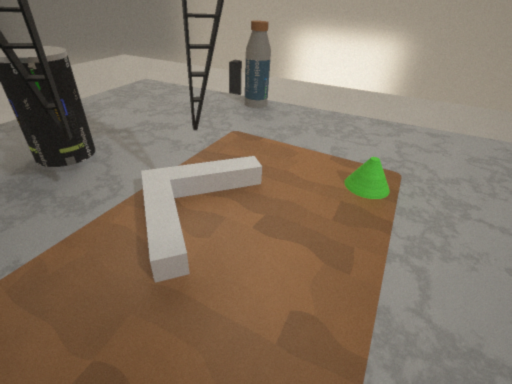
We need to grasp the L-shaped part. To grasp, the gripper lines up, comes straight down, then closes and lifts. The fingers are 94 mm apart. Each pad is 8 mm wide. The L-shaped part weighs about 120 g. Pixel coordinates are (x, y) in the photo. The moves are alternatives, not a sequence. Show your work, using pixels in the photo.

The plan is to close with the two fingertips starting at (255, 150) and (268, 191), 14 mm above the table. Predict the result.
Way in: clear.
The fingers overlap it by 9 mm from their tips.
They only catch its edge, so the first finger pushes it aside.
Answer: A finger catches its edge, and pushes it aside.

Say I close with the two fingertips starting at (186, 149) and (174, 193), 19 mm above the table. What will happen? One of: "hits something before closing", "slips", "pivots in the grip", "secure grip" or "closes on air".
Way in: a finger hits the L-shaped part at (169, 192).
Answer: hits something before closing

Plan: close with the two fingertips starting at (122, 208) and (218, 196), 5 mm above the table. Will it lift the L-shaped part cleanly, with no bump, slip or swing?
Way in: clear.
The fingers overlap it by 18 mm from their tips.
Width at the pads: 25 mm
Once gripped, the pads press on it head-on.
Weight: about 120 g
Center of mass: (188, 195), 28 mm horizontally from the middle of where it's gripped
The pads can hold that.
Answer: Yes.

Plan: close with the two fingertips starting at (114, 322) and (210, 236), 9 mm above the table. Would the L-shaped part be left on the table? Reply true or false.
Way in: clear.
The fingers overlap it by 14 mm from their tips.
They only catch its edge, so the first finger pushes it aside.
Answer: true

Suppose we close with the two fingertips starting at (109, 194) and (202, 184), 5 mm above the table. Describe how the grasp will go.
Way in: a finger hits the L-shaped part at (204, 171).
Answer: A finger hits the L-shaped part on the way in.
